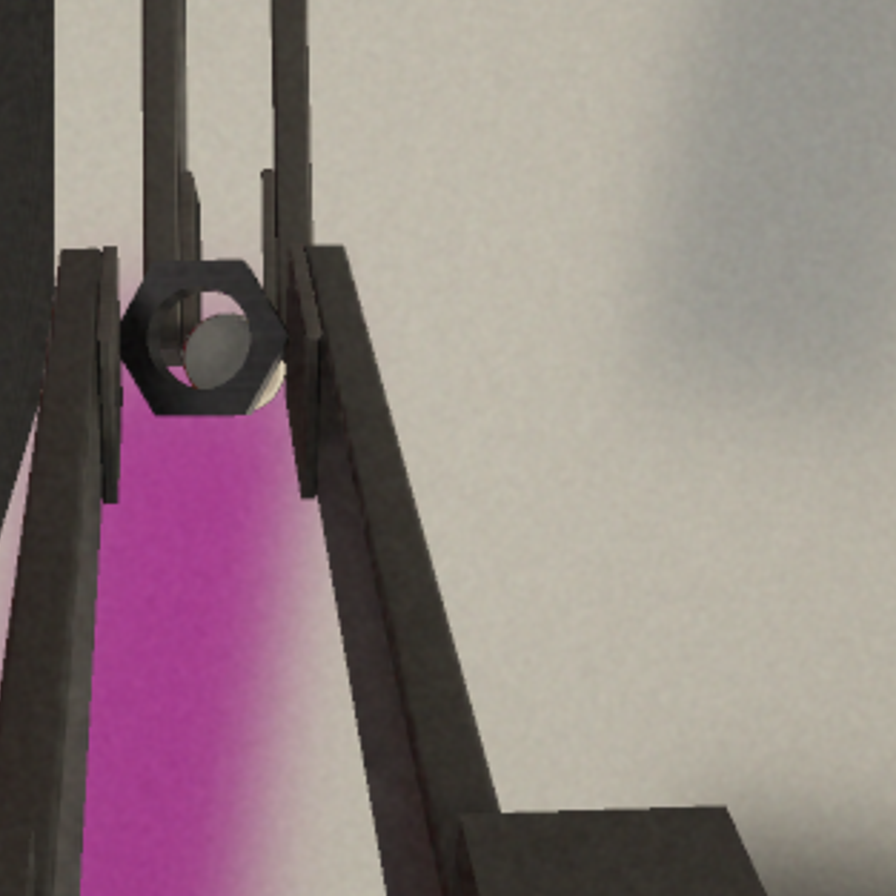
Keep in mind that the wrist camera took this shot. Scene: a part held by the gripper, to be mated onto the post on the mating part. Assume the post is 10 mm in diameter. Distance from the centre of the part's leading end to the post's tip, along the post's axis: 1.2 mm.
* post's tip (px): (226, 357)
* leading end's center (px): (208, 340)
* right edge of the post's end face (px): (270, 357)
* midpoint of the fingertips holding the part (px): (203, 321)
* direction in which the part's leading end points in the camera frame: [0.10, 0.04, 0.99]
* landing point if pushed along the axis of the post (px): (208, 341)
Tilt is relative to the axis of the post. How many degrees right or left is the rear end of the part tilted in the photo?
4° left.
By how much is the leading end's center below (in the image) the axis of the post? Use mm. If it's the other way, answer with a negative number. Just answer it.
-1.8
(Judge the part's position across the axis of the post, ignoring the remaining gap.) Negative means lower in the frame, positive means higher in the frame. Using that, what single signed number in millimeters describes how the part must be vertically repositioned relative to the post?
-1.8 mm
